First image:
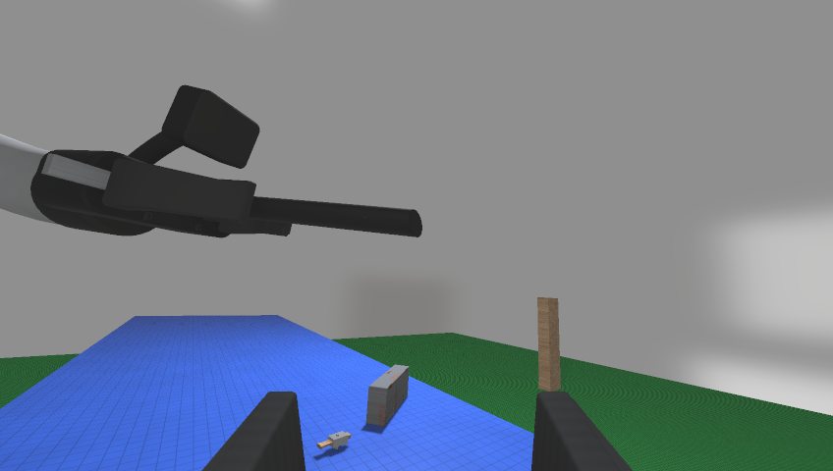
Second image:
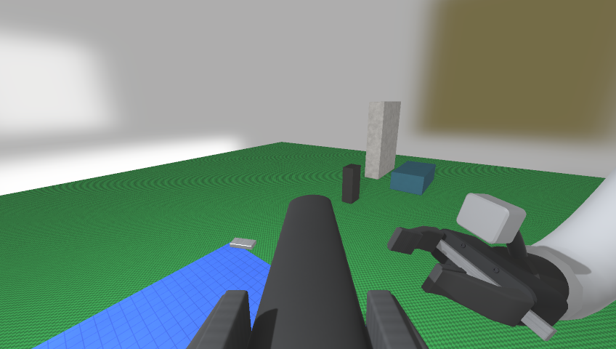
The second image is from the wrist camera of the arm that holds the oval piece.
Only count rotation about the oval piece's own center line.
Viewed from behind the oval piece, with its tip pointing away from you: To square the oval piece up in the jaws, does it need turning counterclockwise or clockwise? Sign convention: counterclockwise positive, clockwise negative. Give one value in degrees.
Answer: -4

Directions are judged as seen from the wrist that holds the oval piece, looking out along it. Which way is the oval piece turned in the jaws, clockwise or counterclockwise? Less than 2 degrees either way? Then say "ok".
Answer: counterclockwise

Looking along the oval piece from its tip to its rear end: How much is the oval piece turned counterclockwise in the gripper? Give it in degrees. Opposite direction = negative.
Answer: -4
